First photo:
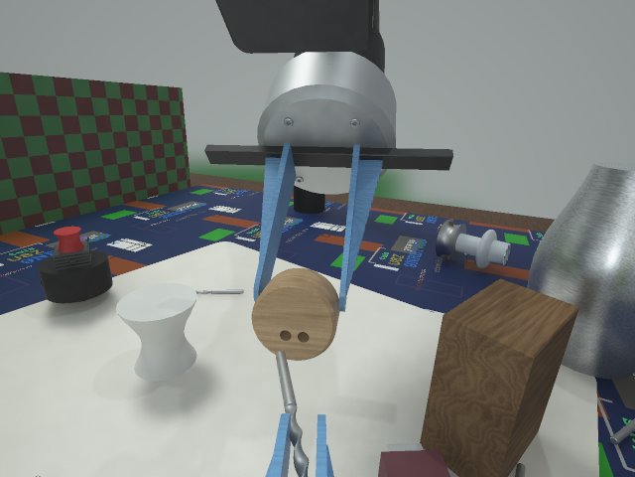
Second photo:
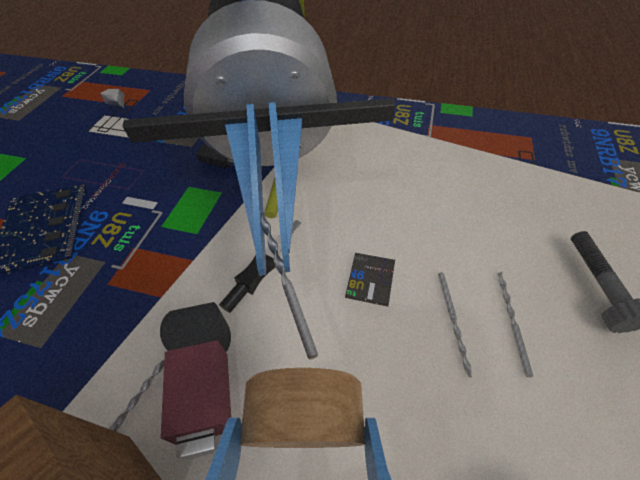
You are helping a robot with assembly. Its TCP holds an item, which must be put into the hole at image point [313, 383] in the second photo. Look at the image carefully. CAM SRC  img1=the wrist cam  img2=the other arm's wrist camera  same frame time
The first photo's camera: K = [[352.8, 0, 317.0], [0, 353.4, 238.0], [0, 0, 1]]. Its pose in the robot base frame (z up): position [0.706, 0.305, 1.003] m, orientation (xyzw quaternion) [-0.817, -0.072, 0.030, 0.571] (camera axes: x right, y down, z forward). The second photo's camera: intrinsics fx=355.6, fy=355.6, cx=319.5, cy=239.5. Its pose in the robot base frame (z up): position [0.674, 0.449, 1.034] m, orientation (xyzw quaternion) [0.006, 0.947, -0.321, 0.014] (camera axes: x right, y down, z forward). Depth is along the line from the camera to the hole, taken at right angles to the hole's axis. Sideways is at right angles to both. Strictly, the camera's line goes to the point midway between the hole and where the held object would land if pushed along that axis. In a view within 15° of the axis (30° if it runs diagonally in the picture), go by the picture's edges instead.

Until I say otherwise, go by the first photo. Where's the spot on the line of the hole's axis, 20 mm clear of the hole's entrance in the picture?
(271, 366)
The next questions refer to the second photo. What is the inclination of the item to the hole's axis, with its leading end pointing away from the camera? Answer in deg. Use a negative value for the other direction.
1
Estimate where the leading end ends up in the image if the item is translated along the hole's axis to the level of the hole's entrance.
(313, 385)
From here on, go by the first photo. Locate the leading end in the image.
(280, 355)
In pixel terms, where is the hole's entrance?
(285, 335)
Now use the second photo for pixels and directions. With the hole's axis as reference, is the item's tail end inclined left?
Yes
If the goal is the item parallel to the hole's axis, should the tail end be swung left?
No
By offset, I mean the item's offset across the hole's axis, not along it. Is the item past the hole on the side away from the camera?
Yes
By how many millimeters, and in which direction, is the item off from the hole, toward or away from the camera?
3 mm away from the camera
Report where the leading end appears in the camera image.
(313, 357)
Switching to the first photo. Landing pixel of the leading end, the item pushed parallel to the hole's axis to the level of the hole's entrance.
(285, 342)
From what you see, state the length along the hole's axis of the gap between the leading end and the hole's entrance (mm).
8
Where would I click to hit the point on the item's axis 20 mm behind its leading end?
(287, 390)
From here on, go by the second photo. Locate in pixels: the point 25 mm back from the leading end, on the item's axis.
(289, 291)
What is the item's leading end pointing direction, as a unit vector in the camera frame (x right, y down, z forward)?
[0.36, 0.80, -0.49]
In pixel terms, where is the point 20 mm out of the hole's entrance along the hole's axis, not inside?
(314, 320)
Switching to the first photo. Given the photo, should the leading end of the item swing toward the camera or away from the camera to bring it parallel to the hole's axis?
Toward
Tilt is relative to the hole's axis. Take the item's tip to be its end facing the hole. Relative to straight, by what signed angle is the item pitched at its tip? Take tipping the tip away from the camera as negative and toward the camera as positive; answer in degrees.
-9°
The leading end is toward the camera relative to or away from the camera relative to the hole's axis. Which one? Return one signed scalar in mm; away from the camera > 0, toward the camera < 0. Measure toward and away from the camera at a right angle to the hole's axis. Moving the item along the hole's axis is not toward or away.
3
